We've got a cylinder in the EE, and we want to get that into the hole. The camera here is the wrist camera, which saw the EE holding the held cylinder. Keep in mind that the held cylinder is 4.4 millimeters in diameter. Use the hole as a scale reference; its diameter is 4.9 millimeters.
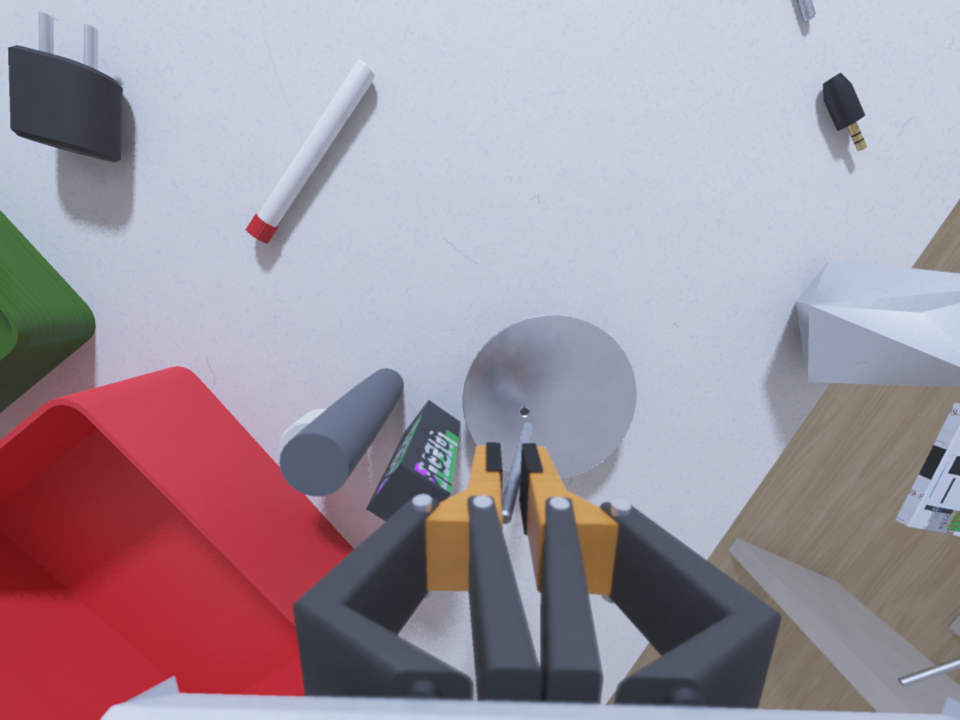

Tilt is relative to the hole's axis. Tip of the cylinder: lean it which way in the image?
Left
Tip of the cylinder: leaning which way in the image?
Right
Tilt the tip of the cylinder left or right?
Left
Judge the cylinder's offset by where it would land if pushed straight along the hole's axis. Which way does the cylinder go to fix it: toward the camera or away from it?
Toward the camera, 0.9 mm.
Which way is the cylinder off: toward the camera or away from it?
Away from the camera, 0.9 mm.
